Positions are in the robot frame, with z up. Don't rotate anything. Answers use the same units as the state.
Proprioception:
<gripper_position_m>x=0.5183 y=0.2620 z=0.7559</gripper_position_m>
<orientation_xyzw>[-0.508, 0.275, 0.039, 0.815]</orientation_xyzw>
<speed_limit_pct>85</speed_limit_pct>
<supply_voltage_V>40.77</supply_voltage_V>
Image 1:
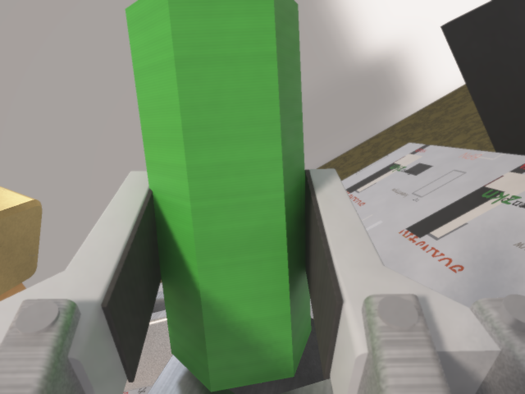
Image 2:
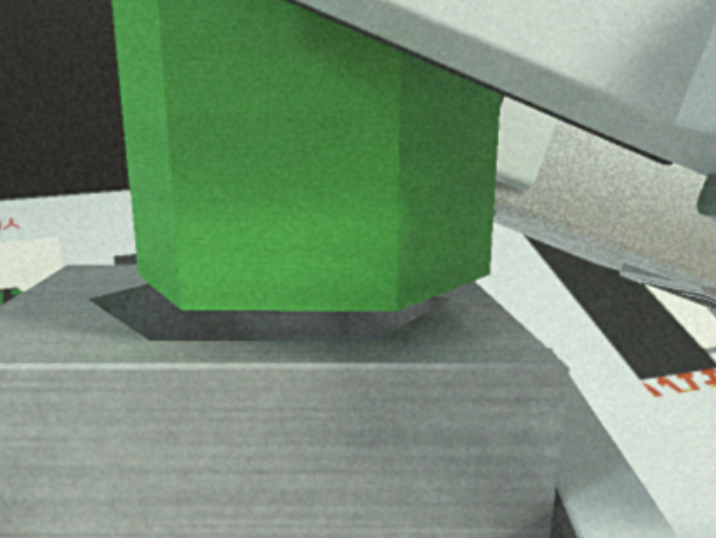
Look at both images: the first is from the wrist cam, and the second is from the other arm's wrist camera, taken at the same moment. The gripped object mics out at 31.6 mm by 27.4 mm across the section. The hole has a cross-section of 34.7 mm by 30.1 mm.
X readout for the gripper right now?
0.5183
